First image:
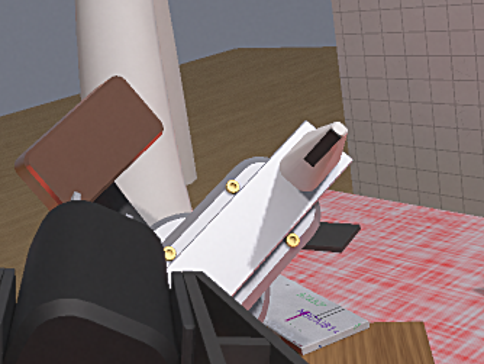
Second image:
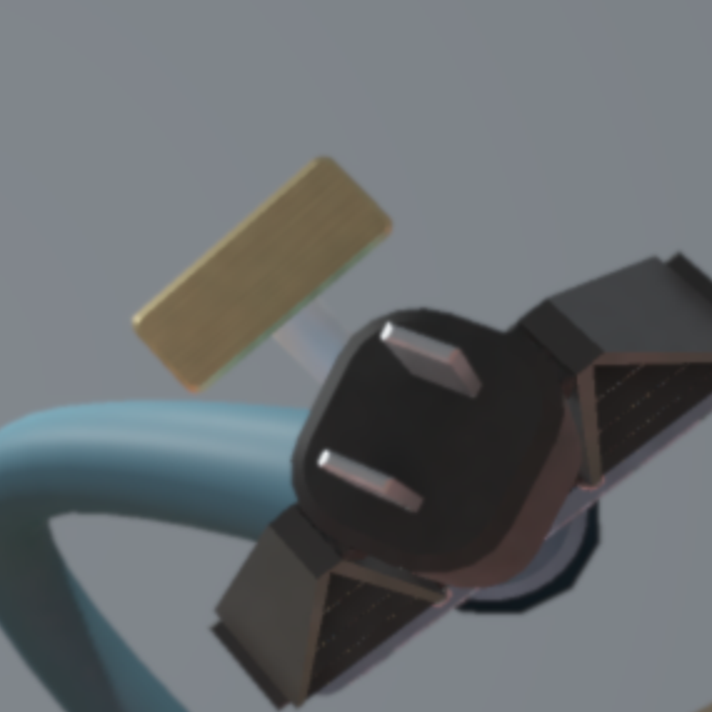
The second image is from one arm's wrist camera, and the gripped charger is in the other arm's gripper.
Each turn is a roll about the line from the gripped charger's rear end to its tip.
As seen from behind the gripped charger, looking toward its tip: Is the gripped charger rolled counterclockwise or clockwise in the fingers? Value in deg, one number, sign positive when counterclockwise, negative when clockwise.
-24

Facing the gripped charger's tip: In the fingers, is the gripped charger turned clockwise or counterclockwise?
counterclockwise

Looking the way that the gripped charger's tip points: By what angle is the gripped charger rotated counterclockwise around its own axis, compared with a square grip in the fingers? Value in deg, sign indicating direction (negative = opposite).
-24
